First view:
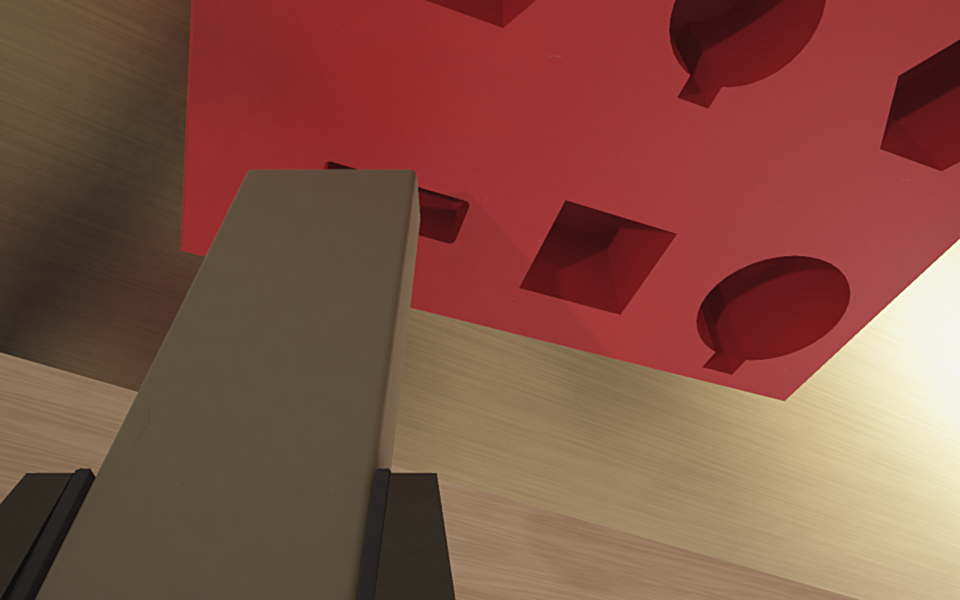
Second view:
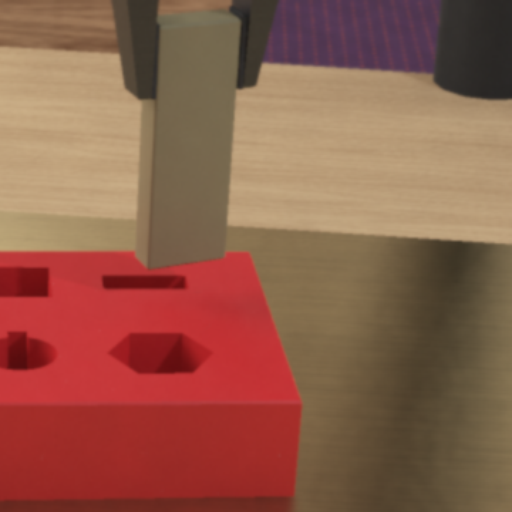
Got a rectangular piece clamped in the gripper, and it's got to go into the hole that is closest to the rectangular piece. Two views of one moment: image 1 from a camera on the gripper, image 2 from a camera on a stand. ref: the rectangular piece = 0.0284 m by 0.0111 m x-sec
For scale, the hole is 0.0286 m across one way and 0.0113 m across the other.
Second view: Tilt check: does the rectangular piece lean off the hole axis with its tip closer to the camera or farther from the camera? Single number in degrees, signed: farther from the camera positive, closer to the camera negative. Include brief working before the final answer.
Tip at (180, 258)
50 mm back along its center line: (188, 115)
If it were straight, that would be at (187, 113)
The difference has a component of 1.8 px closer to the camera
At about 1.04 px/mm, that's 1.8 / 1.04 = 1.7 mm
Its rear end leans asin(1.7 / 50) = 2° that way, so its tip points farther from the camera
Answer: +2
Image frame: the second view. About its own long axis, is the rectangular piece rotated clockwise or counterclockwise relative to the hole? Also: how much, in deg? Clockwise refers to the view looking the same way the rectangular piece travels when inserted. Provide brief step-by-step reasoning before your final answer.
Across its tip, its midline runs from (143, 264) to (216, 253)
Matched to the hole, that would run from (139, 258) to (220, 258)
So it's rolled about 19° counterclockwise
Answer: counterclockwise, 19°
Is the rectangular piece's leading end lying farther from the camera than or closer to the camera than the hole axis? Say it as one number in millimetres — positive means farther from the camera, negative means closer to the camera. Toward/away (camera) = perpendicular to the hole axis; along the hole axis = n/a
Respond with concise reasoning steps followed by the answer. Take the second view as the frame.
The second view: tip at (180, 258), hole at (144, 282)
The first view: tip at (336, 194), hole at (392, 204)
Let g be the gap along the axis, d the offset away from the second view's camera, and s the offset to the right in the second view
s ≈ 11.2 mm
In the second view it looks 8.2 mm out along the axis: 0.91 g + 0.4 d = 8.2
In the first view it looks 0.3 mm out along the axis: 0.59 g + 0.79 d - 0.17 s = 0.3
Solving: g = 11.6 mm, d = -5.9 mm
Answer: -5.9
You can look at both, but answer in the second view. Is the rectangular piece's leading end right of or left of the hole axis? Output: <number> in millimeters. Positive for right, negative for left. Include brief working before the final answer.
Tip at (180, 258), hole at (144, 282)
Gap along the axis ≈ 11.7 mm
Pushed straight in, it lands at (178, 291)
Its miss has a component of 33.8 px right
Scale that way ≈ 3.01 px/mm
Offset = 33.8 / 3.01 = 11.2 mm
Answer: +11.2
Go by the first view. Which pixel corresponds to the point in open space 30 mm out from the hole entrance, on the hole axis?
(373, 312)
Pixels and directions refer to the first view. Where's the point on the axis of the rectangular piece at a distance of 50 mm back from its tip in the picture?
(267, 431)
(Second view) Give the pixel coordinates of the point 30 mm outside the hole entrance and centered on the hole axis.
(148, 198)
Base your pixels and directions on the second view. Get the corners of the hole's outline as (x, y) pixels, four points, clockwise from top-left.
(100, 275), (185, 275), (189, 289), (103, 289)
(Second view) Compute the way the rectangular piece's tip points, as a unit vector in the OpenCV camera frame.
[-0.07, 0.87, 0.50]
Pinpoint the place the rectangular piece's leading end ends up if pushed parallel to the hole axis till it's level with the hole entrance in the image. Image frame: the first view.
(347, 158)
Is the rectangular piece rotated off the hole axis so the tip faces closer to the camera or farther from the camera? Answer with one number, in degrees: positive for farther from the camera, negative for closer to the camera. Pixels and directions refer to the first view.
+2
